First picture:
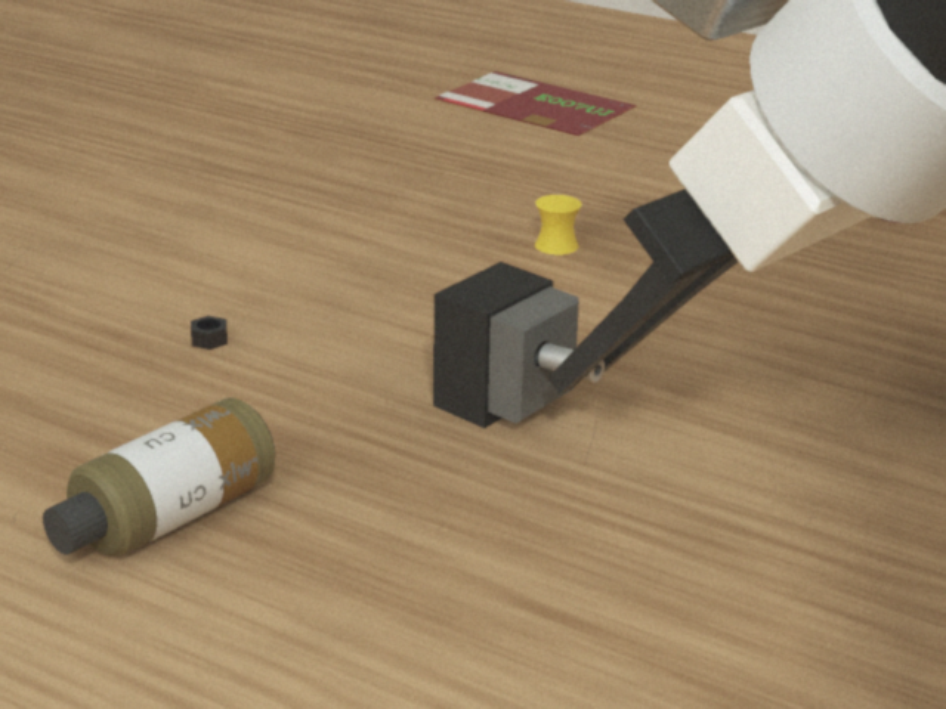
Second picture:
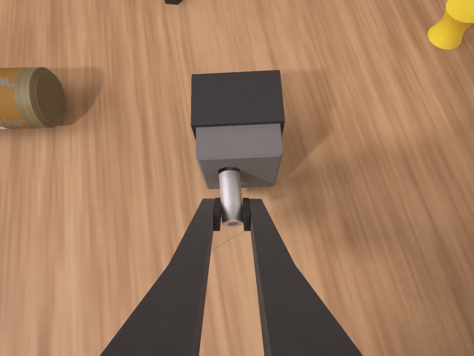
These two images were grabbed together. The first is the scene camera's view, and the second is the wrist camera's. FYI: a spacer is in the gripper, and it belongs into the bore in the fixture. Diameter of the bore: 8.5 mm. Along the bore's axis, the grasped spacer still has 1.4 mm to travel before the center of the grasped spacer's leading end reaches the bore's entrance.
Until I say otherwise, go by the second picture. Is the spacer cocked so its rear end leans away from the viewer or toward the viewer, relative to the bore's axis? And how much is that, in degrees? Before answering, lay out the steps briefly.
If it were straight, the spacer would be seen about 69° from end-on
It's seen about 64° from end-on
Its rear end leans 69 - 64 = 5° toward the viewer, so its tip points away from the viewer
Final answer: 5° toward

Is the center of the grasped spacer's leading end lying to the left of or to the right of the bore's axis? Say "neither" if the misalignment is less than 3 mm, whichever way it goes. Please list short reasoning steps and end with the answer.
Tip at (229, 174), bore at (229, 171)
Gap along the axis ≈ 1.4 mm
Pushed straight in, it lands at (229, 171)
Its miss has a component of 0.3 px to the left
Scale that way ≈ 2.56 px/mm
Offset = 0.3 / 2.56 = 0.1 mm
Final answer: neither

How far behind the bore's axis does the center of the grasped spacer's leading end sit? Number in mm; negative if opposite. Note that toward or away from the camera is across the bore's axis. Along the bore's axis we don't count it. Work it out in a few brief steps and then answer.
The second picture: tip at (229, 174), bore at (229, 171)
The first picture: tip at (545, 355), bore at (542, 354)
Let g be the gap along the axis, d the offset away from the second picture's camera, and s the offset to the right in the second picture
s ≈ -0.1 mm
In the second picture it looks 1.3 mm out along the axis: 0.93 g + 0.37 d = 1.3
In the first picture it looks 0.0 mm across the axis (down is positive): 0.86 d - 0.51 s = 0.0
Solving: g = 1.4 mm, d = -0.1 mm
Final answer: -0.1

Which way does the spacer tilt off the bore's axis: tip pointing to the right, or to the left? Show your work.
Tip at (229, 174)
10 mm back along its center line: (231, 198)
If it were straight, that would be at (230, 199)
The difference has a component of 1.1 px to the right
At about 2.65 px/mm, that's 1.1 / 2.65 = 0.4 mm
Its rear end leans asin(0.4 / 10) = 2° that way, so its tip points to the left
Final answer: Left
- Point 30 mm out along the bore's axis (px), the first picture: (618, 384)
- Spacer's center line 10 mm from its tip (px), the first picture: (571, 362)
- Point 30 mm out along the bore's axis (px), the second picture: (231, 249)
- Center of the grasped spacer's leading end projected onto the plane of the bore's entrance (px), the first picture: (542, 354)
